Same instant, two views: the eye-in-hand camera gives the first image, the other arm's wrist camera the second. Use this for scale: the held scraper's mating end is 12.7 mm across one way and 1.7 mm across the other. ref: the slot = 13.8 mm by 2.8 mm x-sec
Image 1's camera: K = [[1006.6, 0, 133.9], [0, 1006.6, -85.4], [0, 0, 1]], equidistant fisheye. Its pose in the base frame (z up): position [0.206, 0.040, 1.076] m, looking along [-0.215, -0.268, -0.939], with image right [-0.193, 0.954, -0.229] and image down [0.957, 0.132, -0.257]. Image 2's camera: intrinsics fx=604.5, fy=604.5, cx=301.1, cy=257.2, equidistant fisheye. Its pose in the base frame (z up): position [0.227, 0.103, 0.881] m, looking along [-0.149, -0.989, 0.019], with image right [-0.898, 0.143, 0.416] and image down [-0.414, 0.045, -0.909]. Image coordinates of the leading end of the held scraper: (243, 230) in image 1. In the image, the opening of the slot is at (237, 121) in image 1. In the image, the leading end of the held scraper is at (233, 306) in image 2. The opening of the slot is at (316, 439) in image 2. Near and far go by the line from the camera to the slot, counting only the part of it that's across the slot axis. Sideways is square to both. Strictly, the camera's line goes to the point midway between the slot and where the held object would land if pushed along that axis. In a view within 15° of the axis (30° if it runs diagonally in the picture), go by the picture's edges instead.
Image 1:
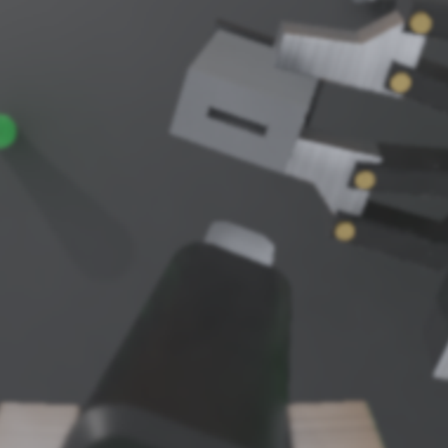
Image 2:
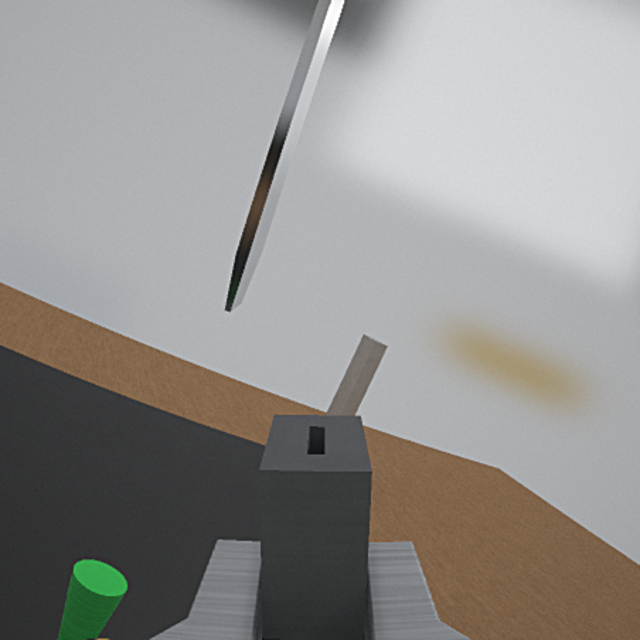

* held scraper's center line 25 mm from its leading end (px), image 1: (236, 257)

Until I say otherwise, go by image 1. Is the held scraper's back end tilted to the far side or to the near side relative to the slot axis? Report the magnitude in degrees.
near side, 18°
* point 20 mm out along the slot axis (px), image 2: (318, 320)

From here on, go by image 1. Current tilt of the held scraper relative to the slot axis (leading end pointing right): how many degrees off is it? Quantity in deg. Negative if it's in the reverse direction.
-1

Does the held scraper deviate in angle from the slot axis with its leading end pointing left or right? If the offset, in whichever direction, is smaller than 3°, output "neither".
neither
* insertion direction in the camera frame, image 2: [-0.01, 1.00, 0.04]

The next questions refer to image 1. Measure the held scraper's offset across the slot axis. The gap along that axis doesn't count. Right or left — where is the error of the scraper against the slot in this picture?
Right

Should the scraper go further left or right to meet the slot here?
left
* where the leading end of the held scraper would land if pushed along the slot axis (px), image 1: (263, 183)
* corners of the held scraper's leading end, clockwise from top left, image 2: (224, 310), (236, 301), (241, 303), (230, 312)
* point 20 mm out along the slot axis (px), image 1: (217, 156)
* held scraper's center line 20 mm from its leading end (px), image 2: (275, 172)

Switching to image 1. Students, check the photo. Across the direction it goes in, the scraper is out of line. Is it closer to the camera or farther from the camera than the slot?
Farther
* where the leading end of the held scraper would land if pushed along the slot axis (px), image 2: (235, 459)

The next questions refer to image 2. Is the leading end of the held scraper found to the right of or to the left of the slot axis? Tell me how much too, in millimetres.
left, 12.8 mm
